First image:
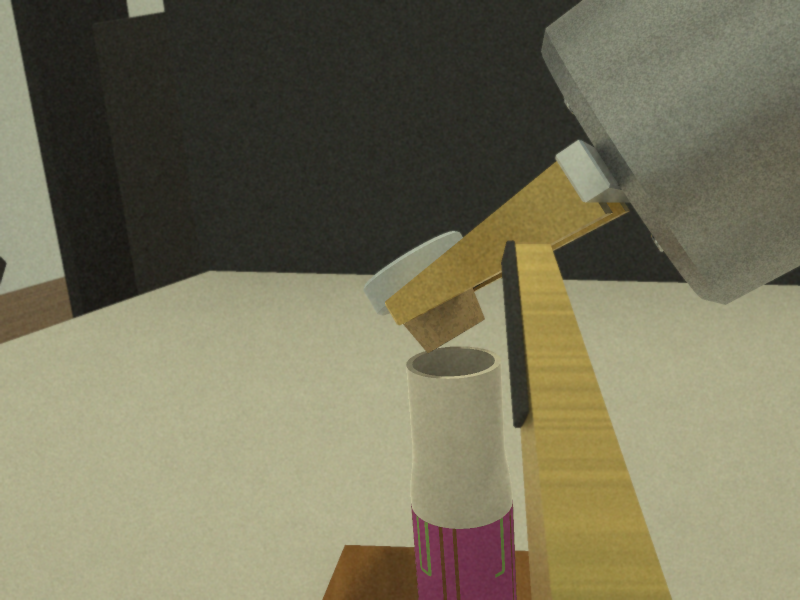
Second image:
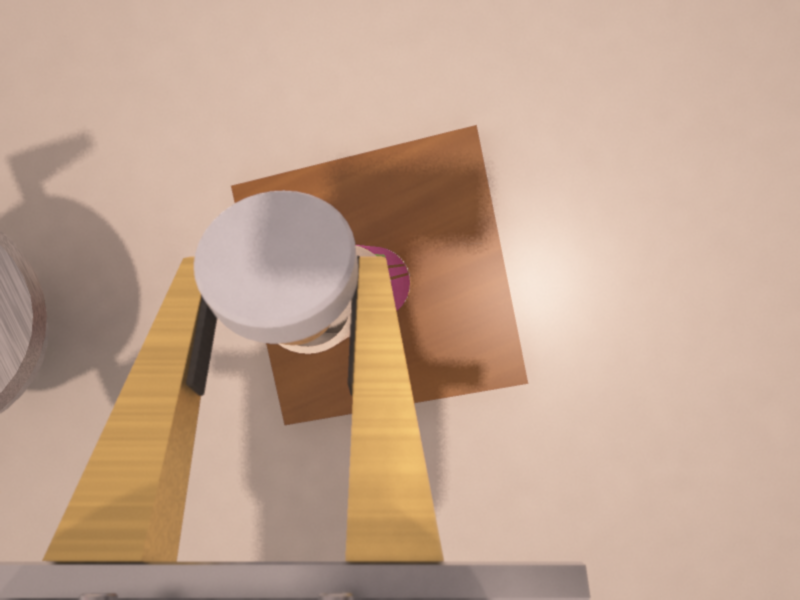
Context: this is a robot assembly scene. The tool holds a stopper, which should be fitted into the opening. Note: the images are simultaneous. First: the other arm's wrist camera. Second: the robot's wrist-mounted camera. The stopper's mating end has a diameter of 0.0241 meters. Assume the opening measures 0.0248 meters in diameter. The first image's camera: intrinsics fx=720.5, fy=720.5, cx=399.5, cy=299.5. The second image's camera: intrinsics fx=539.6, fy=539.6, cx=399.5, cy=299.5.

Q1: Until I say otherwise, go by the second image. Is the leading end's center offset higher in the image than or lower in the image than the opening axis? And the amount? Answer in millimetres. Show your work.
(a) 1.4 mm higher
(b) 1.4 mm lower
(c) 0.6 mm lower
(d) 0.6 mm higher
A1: Leading end at (296, 309), opening at (305, 300)
Gap along the axis ≈ 8.0 mm
Pushed straight in, it lands at (306, 306)
Its miss has a component of 5.2 px down in the image
Scale that way ≈ 3.75 px/mm
Offset = 5.2 / 3.75 = 1.4 mm
Answer: b

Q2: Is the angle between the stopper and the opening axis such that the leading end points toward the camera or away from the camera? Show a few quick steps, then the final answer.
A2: Leading end at (296, 309)
20 mm back along its center line: (280, 268)
If it were straight, that would be at (265, 318)
The difference has a component of 22.5 px toward the camera
At about 4.38 px/mm, that's 22.5 / 4.38 = 5.1 mm
Its rear end leans asin(5.1 / 20) = 15° that way, so its leading end points away from the camera
Answer: away

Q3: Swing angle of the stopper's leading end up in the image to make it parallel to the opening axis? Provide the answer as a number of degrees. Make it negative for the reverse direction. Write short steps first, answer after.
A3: Leading end at (296, 309)
20 mm back along its center line: (280, 268)
If it were straight, that would be at (265, 318)
The difference has a component of 44.1 px up in the image
At about 4.61 px/mm, that's 44.1 / 4.61 = 9.6 mm
Its rear end leans asin(9.6 / 20) = 29° that way, so its leading end points down in the image
Answer: 29

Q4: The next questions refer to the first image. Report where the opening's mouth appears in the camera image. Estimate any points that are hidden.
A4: (453, 361)

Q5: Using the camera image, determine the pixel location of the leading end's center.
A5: (456, 336)

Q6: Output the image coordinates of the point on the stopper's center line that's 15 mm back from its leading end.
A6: (430, 293)

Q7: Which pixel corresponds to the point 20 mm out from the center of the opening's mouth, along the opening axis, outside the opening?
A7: (449, 297)

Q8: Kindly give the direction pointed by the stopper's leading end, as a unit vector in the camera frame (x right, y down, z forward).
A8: [0.51, 0.85, -0.09]

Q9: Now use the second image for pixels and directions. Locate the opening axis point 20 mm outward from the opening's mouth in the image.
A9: (278, 307)

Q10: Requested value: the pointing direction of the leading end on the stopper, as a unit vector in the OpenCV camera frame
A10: [0.00, 0.46, 0.89]

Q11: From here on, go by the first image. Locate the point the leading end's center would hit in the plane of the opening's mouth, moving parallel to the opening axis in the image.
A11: (457, 361)
